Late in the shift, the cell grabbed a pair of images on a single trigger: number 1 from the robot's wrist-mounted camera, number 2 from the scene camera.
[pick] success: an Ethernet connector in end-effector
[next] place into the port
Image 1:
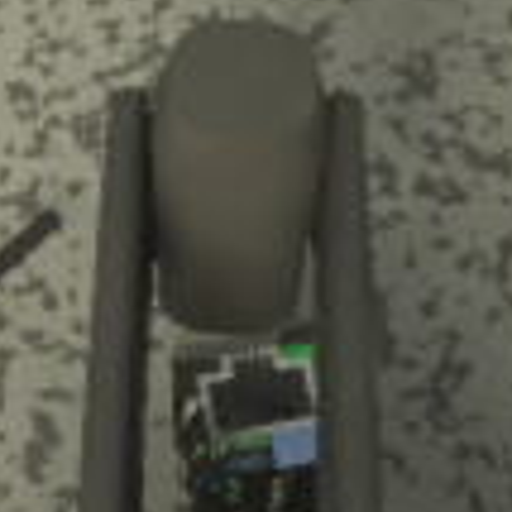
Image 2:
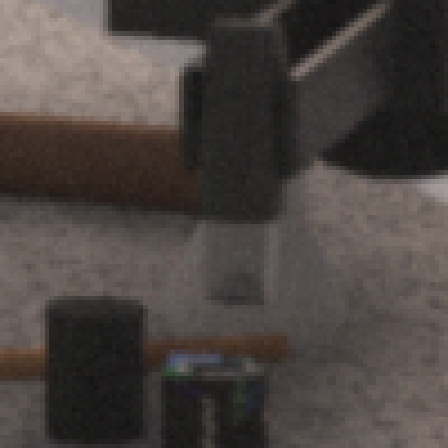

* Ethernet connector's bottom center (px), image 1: (224,333)
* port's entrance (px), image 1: (260,399)
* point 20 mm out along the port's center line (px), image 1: (269,326)
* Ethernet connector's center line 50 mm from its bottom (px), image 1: (242,77)
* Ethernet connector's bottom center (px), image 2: (239,299)
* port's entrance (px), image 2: (216,367)
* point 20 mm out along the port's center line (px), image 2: (218,260)
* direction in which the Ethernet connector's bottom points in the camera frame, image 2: [-0.05, 0.97, 0.22]
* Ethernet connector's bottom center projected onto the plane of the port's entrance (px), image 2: (237,372)
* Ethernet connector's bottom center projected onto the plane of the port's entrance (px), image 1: (221,382)

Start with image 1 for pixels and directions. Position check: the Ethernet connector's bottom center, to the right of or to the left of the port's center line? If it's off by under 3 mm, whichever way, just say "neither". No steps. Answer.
left

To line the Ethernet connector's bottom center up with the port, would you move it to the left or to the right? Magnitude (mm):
right, 4.8 mm

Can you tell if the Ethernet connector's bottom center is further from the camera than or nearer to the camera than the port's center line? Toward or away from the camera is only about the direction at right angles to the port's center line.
further

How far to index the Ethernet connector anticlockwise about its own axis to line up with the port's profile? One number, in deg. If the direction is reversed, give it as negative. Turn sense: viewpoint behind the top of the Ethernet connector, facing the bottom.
12.9
